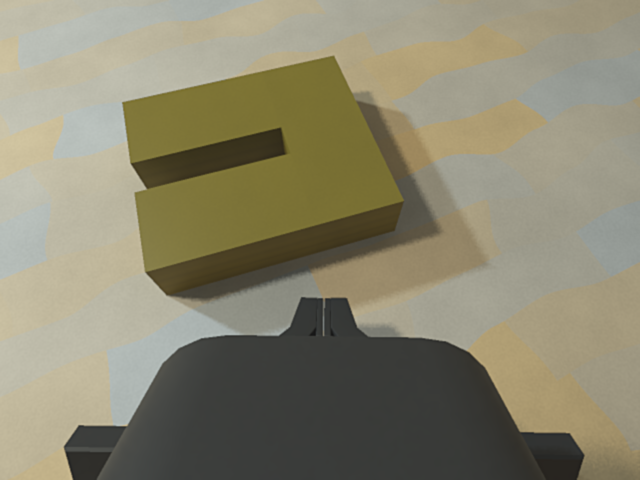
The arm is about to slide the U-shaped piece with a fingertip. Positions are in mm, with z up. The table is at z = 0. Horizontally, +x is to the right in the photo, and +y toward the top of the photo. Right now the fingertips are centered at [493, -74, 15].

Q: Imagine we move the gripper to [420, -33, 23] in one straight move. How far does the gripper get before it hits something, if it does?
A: About 33 mm

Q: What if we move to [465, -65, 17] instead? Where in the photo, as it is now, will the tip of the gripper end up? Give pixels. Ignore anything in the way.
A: [232, 286]
